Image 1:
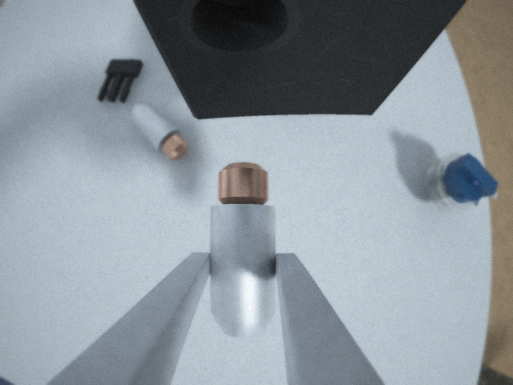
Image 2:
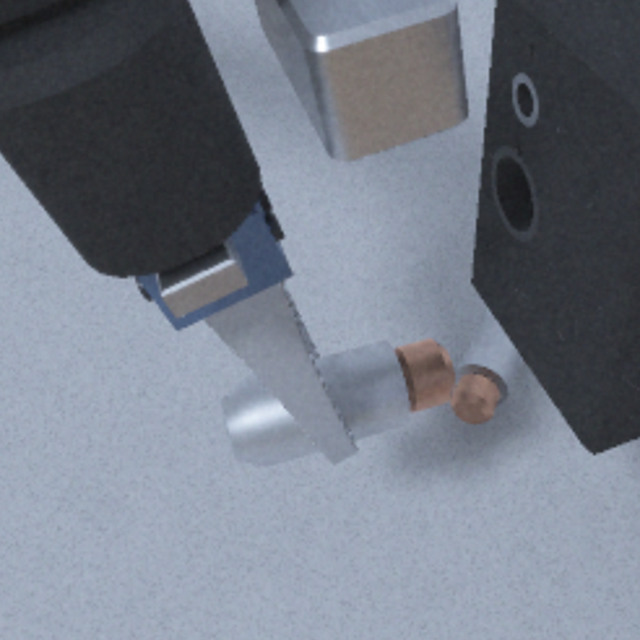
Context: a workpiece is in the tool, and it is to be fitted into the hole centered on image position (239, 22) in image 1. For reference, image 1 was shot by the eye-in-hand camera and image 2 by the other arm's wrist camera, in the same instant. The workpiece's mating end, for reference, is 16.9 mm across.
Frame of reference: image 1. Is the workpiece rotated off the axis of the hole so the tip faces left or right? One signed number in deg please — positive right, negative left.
3

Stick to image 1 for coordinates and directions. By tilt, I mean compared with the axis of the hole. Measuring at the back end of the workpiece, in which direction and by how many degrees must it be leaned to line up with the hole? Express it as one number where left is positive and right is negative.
-3°

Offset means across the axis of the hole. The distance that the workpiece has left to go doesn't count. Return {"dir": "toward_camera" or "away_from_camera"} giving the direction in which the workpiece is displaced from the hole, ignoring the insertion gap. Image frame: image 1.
{"dir": "away_from_camera"}
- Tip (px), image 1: [243, 166]
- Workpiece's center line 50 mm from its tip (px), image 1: [243, 314]
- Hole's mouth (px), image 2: [514, 194]
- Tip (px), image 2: [446, 368]
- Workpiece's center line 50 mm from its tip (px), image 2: [251, 423]
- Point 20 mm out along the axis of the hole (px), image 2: [430, 215]
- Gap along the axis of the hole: 12 mm
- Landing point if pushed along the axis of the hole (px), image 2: [489, 354]
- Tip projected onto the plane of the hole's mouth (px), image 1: [242, 133]

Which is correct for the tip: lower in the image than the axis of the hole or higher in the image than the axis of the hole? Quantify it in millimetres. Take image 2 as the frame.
Lower, 35 mm

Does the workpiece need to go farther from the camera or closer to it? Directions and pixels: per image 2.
Closer to the camera, by 42 mm.

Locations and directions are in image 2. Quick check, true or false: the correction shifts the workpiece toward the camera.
True
